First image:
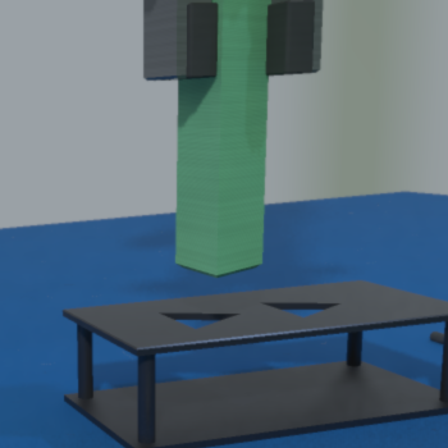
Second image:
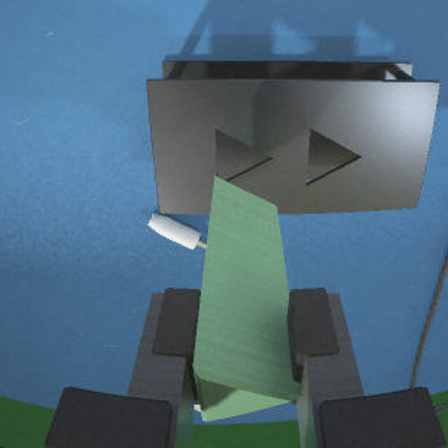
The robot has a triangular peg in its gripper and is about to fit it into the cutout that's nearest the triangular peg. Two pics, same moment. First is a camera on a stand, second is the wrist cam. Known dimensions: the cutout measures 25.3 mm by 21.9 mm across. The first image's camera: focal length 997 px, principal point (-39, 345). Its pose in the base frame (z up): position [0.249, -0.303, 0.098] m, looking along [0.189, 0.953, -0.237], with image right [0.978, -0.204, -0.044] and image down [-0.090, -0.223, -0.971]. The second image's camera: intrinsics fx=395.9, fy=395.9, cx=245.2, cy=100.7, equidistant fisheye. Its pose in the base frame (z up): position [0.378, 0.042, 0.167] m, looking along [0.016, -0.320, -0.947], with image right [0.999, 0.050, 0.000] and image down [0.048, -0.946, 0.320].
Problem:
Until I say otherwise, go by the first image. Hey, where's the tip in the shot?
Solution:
(217, 271)
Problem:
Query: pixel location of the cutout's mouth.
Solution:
(197, 318)
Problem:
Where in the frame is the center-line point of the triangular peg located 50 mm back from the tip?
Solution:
(221, 93)
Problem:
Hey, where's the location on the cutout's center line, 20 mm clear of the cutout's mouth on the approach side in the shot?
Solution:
(198, 252)
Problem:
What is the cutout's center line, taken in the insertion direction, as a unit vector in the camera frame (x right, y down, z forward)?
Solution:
[0.04, 0.97, 0.24]
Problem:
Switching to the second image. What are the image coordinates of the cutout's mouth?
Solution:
(235, 158)
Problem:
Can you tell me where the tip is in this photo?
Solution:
(236, 204)
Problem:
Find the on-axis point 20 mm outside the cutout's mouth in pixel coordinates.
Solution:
(233, 185)
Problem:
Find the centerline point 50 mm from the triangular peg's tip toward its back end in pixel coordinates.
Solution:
(234, 308)
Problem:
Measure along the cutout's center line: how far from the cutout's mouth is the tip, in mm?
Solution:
16 mm
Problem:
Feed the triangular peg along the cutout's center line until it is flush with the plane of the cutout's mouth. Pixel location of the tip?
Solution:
(237, 182)
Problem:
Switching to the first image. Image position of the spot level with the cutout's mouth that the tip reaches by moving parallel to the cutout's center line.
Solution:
(216, 324)
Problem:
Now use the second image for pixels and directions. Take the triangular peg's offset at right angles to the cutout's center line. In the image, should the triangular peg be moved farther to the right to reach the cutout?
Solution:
No
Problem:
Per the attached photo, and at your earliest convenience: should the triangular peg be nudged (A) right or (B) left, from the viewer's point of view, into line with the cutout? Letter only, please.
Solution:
B
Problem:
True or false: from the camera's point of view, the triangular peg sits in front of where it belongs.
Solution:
False
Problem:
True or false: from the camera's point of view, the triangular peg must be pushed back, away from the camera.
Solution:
False
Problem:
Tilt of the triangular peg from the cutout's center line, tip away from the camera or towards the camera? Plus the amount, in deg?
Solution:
0 degrees
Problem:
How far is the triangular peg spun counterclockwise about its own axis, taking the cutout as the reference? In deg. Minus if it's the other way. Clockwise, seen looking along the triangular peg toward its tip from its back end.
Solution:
0
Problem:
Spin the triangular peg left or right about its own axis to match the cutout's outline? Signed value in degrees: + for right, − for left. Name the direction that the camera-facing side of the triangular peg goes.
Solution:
0
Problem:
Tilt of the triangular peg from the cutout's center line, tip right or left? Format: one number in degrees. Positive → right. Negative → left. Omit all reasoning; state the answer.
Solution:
-1
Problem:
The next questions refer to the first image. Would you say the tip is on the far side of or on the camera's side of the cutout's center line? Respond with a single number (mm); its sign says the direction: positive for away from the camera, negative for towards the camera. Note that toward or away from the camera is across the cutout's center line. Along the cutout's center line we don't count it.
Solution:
-9
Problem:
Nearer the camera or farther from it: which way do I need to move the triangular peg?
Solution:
Farther from it.
